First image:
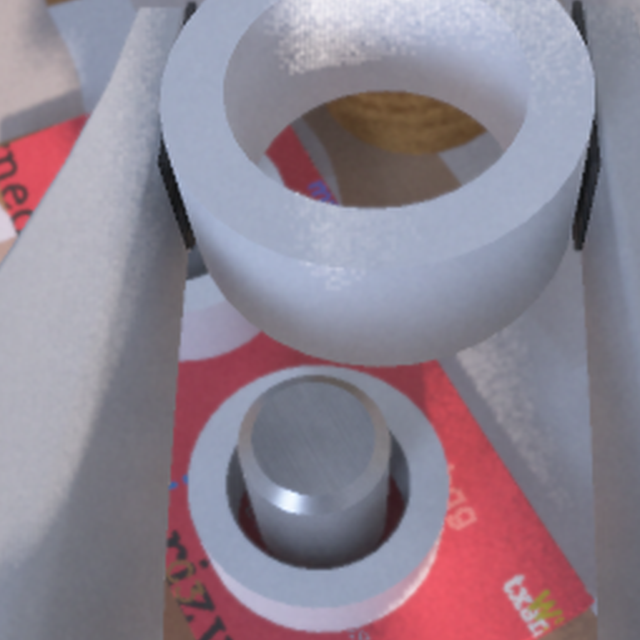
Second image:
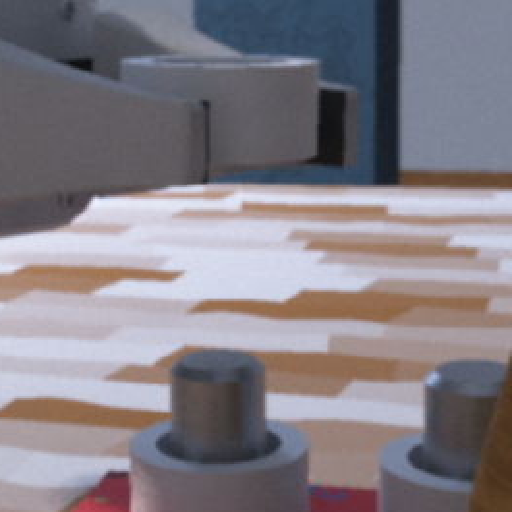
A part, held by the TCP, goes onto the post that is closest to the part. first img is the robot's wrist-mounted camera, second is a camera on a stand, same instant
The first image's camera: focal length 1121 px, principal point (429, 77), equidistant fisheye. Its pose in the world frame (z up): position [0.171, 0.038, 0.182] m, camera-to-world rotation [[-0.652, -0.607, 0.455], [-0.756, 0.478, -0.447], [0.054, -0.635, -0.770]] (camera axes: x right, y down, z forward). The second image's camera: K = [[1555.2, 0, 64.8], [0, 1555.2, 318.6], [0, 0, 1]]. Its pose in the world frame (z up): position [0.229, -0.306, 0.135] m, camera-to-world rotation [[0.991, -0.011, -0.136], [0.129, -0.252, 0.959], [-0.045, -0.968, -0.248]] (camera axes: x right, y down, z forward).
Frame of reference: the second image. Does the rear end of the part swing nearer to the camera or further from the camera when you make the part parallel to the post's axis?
nearer

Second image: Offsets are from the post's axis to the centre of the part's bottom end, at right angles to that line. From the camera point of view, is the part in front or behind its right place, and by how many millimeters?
In front, 11.9 mm

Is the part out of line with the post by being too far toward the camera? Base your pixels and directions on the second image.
Yes

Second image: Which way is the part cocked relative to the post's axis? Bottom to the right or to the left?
left

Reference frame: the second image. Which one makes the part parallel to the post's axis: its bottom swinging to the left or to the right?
right
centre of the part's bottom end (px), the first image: (383, 194)
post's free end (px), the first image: (313, 437)
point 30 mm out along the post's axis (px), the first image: (302, 338)
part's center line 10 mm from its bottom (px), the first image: (379, 134)
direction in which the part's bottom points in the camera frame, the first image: [0.00, 0.64, 0.77]
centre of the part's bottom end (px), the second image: (217, 154)
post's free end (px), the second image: (216, 359)
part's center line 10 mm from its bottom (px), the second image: (218, 102)
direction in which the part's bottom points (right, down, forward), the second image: [0.00, 0.98, 0.22]
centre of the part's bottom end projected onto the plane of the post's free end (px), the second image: (222, 375)
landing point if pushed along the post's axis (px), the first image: (376, 378)
